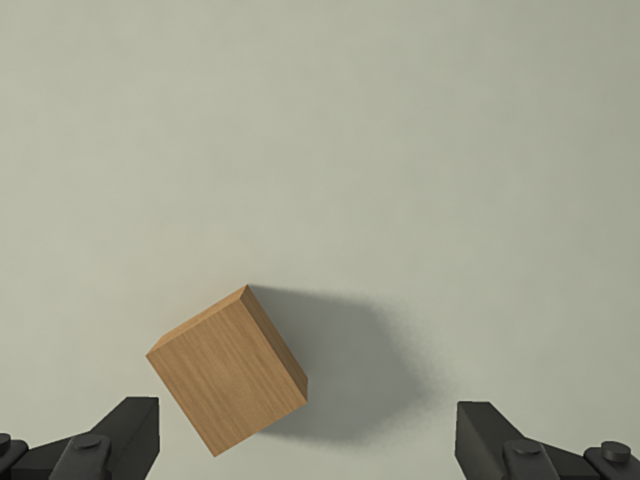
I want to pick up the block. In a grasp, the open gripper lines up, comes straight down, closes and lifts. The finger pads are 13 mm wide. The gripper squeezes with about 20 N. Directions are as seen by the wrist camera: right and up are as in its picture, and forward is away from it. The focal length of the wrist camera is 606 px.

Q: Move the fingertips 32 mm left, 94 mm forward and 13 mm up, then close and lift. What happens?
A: It slips out as the fingers close.
